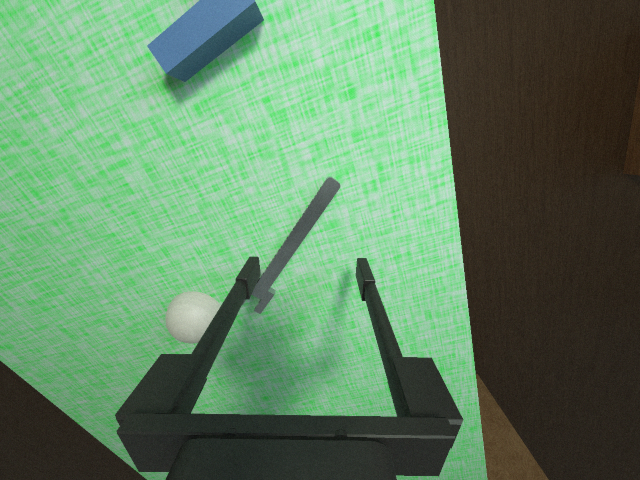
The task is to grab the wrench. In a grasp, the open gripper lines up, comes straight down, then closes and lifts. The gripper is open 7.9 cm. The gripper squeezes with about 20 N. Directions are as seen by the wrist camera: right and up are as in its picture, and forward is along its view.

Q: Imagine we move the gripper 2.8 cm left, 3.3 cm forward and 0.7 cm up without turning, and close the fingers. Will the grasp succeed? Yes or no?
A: Yes

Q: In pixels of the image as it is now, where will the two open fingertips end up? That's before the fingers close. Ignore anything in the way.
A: [240, 254] and [321, 255]

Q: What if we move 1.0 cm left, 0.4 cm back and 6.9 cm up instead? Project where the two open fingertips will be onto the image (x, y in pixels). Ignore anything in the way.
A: [246, 180] and [344, 182]

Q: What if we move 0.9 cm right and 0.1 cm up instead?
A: [270, 265] and [366, 266]
